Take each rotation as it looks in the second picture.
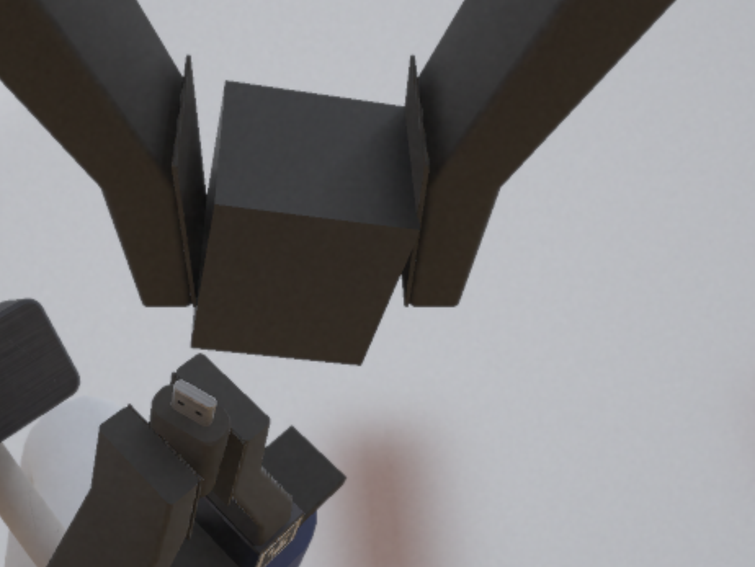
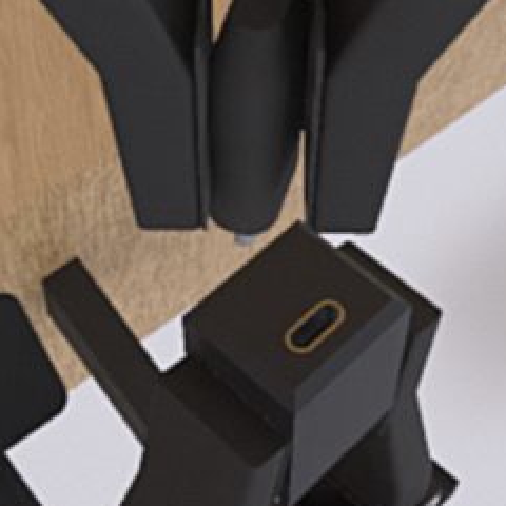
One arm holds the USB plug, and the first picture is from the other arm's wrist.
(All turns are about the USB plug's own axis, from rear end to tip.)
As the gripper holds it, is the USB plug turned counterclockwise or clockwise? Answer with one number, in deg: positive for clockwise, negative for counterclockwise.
17
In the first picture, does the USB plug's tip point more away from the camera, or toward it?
toward
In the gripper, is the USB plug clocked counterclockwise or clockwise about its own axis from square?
clockwise
